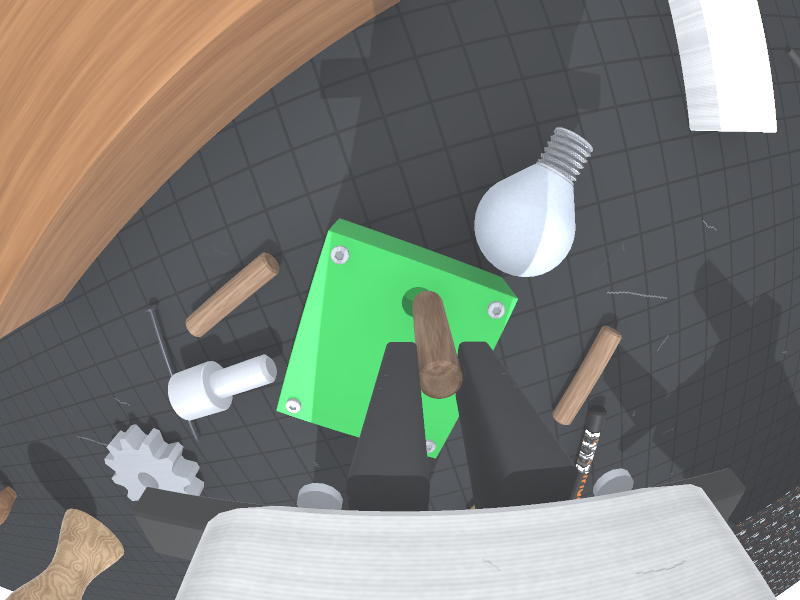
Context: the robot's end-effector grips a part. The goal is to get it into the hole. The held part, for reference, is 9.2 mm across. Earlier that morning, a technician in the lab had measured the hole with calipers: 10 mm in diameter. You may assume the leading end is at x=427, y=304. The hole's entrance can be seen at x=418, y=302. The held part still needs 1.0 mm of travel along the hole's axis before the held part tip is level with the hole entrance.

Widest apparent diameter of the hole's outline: 33 px
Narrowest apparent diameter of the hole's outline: 31 px
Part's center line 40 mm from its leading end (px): x=438, y=371
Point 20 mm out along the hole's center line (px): x=421, y=330
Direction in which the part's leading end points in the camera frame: [0.00, -0.35, 0.94]
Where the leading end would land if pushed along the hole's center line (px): x=427, y=303

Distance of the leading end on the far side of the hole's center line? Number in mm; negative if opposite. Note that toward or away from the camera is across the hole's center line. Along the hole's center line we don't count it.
+0.6
